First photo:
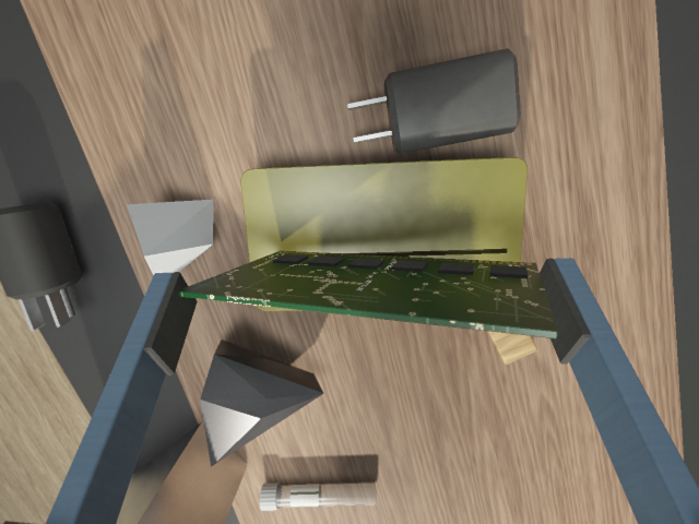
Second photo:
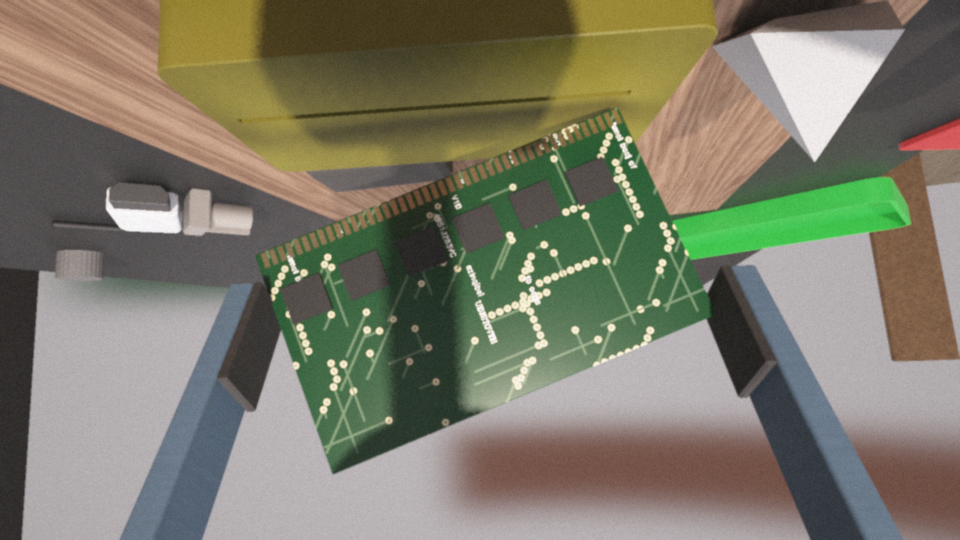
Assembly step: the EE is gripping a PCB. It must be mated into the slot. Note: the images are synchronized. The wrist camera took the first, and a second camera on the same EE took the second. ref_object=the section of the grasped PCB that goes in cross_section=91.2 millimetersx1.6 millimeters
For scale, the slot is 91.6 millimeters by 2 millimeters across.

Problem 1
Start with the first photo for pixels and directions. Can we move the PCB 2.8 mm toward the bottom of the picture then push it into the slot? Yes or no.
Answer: No. Swing the PCB's back end 18.9 degrees right, pivoting on its leading end. Then make that move, and guide it straight in.

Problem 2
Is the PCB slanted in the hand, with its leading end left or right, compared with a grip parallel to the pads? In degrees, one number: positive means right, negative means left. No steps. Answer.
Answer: 20.5
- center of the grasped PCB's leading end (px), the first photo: (391, 258)
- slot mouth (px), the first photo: (389, 254)
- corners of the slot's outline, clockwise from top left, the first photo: (280, 255), (502, 248), (501, 253), (280, 260)
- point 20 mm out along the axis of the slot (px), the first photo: (392, 268)
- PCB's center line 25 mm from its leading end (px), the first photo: (369, 277)
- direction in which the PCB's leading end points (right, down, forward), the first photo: [0.37, -0.24, 0.90]
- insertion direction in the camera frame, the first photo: [0.05, -0.25, 0.97]
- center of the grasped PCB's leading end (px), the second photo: (437, 181)
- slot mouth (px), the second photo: (432, 107)
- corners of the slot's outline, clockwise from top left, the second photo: (245, 118), (622, 91), (620, 95), (249, 122)
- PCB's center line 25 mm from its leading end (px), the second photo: (478, 279)
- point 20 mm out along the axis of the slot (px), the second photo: (436, 189)
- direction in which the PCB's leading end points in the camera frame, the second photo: [-0.38, -0.92, 0.12]
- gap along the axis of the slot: 17.0 mm
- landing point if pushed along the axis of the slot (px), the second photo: (434, 112)
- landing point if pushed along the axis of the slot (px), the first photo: (389, 247)

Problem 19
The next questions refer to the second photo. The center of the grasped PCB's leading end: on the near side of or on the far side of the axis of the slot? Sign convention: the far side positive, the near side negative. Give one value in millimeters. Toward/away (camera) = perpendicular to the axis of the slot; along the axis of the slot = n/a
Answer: 2.8

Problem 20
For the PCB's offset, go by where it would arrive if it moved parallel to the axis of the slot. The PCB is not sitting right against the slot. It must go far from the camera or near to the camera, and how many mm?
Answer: Near to the camera, by 2.8 mm.
